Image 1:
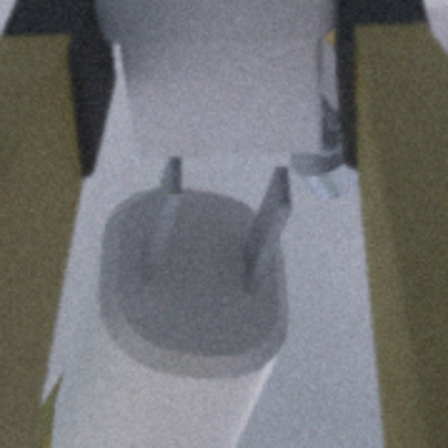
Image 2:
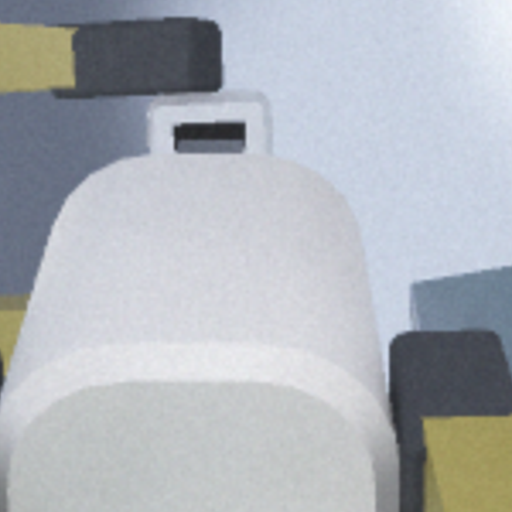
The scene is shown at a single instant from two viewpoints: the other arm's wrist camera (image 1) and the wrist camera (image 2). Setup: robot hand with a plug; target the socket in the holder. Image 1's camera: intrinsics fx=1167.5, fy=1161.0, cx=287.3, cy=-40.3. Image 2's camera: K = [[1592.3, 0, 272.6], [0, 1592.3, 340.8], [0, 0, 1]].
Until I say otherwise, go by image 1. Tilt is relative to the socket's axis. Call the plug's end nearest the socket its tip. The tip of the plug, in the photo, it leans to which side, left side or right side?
right
